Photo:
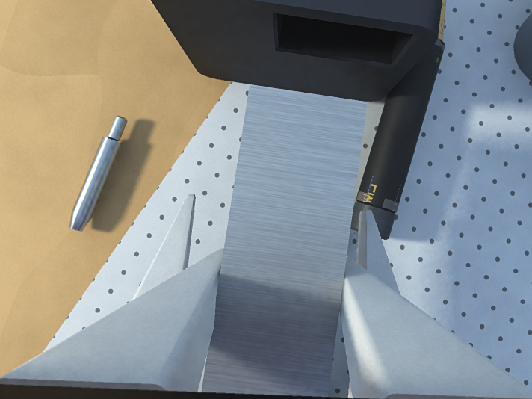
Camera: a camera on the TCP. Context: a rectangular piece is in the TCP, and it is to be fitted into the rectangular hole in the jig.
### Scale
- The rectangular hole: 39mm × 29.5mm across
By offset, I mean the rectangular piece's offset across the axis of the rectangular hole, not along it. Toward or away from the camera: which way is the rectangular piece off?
Away from the camera
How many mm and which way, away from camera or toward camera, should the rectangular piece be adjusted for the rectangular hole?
4.6 mm toward the camera.
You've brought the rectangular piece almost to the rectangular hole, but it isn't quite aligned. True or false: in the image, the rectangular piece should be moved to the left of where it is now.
False
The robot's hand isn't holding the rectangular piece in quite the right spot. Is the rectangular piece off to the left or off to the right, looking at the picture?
It's off to the left.
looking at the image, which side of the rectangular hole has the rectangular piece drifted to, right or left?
left
